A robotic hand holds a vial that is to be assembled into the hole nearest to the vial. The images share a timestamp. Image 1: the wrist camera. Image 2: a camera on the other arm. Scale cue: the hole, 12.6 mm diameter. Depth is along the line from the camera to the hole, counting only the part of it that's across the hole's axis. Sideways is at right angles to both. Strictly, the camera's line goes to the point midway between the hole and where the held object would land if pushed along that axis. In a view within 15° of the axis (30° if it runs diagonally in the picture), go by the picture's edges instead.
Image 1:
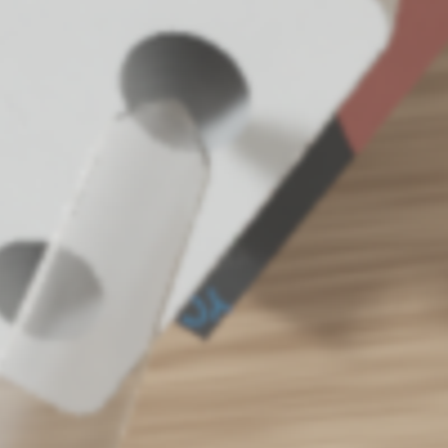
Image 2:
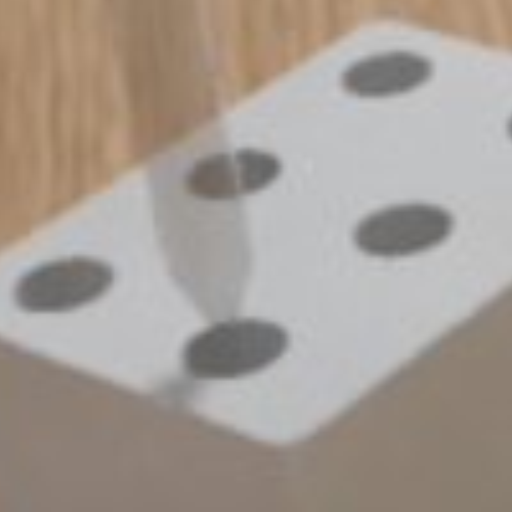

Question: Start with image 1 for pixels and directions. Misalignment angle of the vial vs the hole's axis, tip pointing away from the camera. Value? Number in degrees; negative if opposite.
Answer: 0
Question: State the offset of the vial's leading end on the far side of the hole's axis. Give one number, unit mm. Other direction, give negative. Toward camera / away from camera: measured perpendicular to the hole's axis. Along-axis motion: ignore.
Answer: 1.0
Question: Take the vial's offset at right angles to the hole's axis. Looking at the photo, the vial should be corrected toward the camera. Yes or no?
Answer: Yes
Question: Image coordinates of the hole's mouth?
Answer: (185, 93)
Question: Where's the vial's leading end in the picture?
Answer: (173, 112)
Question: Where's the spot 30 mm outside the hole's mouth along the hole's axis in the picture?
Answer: (121, 261)
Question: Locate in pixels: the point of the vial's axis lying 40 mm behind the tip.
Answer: (79, 352)
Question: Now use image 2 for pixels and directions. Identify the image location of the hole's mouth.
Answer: (234, 348)
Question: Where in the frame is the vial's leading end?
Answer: (225, 327)
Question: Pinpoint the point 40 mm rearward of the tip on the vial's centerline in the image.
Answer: (156, 19)
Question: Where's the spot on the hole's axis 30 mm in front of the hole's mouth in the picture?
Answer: (183, 122)
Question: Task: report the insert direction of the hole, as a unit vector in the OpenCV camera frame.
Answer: [0.09, 0.84, 0.53]
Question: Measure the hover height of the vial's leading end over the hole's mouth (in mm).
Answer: 2.5 mm
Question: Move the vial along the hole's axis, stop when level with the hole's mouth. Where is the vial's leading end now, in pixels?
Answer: (229, 345)
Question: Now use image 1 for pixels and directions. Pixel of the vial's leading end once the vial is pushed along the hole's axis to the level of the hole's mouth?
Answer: (178, 99)
